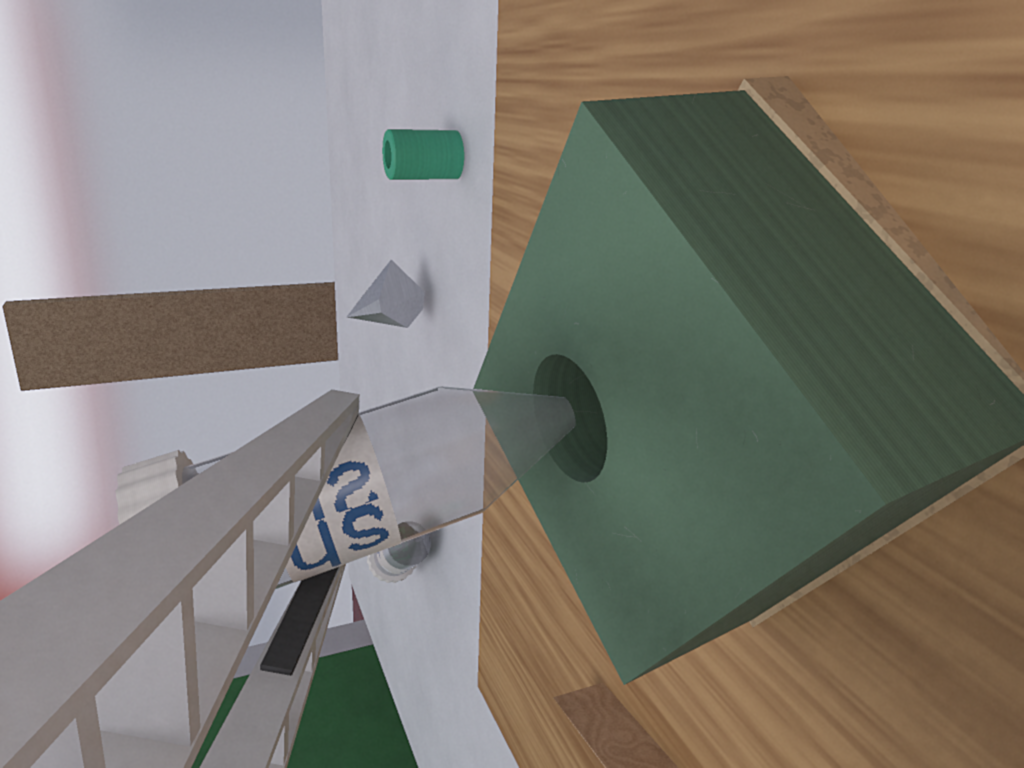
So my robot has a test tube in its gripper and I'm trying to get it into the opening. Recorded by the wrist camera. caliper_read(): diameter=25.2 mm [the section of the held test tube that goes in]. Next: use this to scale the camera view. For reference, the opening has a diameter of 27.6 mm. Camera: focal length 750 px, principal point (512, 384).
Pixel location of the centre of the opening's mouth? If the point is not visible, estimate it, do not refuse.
(567, 418)

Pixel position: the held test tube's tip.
(568, 412)

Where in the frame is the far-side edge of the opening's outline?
(538, 427)

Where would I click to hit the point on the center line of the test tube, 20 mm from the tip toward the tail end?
(473, 444)

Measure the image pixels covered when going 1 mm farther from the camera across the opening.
2.4

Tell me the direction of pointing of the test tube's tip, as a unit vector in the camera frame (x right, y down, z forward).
[0.92, -0.30, 0.26]

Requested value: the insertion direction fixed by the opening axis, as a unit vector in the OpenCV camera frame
[0.87, -0.23, 0.45]

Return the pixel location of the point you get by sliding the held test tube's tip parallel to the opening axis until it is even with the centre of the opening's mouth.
(585, 407)

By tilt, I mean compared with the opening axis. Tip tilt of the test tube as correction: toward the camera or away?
As correction, the tip should be tilted 12° away from the camera.

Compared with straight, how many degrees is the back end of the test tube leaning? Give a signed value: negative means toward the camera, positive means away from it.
+12°

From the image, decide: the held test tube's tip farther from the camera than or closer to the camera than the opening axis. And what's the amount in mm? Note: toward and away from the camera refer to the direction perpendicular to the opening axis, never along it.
7.9 mm closer

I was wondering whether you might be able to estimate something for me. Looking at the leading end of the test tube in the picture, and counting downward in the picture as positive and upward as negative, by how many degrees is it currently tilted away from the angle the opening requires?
-2°

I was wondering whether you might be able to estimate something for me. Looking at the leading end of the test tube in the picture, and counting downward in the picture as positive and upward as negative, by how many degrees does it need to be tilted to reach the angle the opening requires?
+2°
